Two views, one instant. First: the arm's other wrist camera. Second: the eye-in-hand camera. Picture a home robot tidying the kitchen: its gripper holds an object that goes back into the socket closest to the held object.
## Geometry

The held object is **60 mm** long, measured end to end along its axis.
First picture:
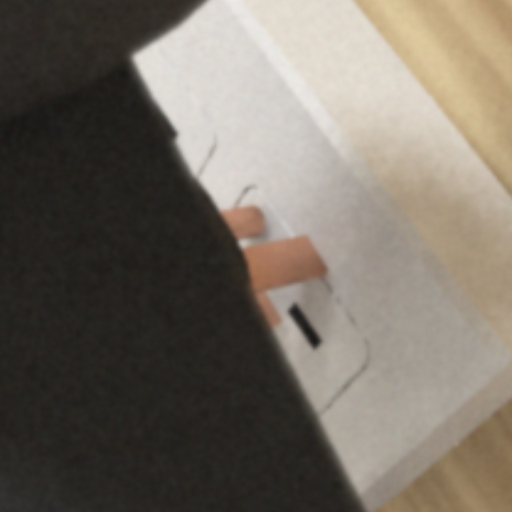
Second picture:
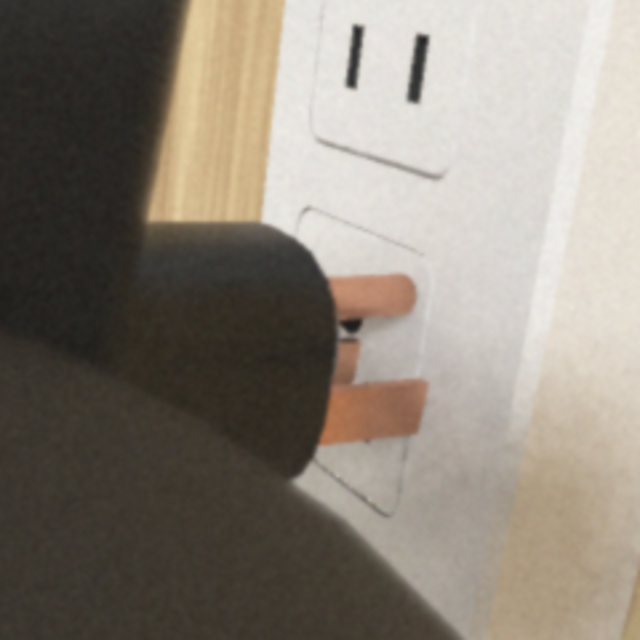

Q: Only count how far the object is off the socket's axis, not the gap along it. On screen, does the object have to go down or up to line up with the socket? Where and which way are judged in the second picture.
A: Down

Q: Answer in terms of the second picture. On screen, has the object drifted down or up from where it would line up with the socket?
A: Up

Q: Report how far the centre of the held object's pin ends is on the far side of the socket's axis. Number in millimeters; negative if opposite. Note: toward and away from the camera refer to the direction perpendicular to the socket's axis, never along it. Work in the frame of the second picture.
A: -12.1

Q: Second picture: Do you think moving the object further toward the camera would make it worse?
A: Yes

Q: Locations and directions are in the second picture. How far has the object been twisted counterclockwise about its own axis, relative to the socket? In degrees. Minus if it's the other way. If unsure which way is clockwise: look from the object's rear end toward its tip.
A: -3

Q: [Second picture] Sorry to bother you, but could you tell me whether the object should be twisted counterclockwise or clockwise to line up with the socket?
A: Counterclockwise

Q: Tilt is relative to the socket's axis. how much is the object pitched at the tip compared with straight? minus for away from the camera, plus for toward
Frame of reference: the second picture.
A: -3°

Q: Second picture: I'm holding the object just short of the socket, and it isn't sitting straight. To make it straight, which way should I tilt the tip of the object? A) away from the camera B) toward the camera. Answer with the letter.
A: B
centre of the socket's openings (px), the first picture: [267, 323]
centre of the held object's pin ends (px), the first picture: [275, 252]
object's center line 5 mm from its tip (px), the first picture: [250, 257]
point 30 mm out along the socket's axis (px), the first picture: [105, 377]
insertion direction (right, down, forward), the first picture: [0.77, -0.28, 0.58]
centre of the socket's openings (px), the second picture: [344, 356]
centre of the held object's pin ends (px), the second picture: [396, 342]
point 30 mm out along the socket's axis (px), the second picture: [122, 373]
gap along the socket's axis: 0.8 mm
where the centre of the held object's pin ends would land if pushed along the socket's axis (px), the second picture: [401, 342]
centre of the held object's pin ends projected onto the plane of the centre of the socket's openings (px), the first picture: [279, 251]
